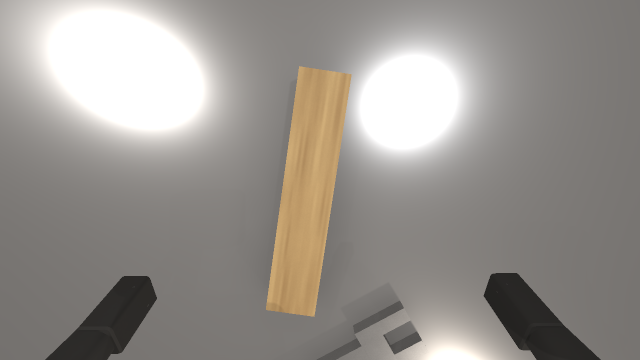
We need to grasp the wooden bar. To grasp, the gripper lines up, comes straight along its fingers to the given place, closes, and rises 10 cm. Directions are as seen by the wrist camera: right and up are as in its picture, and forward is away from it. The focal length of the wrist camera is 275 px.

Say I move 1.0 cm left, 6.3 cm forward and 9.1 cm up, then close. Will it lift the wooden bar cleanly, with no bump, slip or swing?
No
